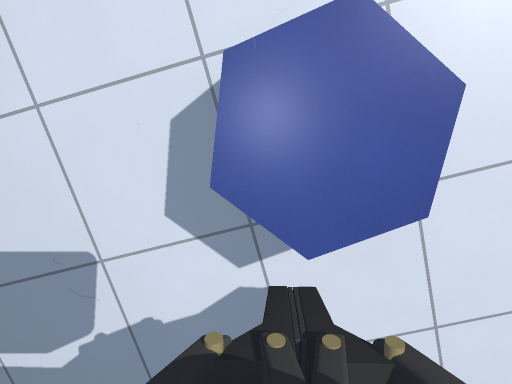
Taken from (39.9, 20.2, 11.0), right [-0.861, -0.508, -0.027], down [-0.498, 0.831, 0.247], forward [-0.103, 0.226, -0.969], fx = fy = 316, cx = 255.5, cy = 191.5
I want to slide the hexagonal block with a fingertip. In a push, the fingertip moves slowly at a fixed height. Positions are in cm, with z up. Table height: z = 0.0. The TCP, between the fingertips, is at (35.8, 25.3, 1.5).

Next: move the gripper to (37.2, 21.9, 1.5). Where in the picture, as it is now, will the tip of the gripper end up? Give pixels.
(309, 204)

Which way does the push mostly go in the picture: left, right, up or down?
up

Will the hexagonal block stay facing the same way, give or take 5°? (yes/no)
yes

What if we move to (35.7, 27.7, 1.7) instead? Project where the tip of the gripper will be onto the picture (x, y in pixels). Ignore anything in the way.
(258, 362)
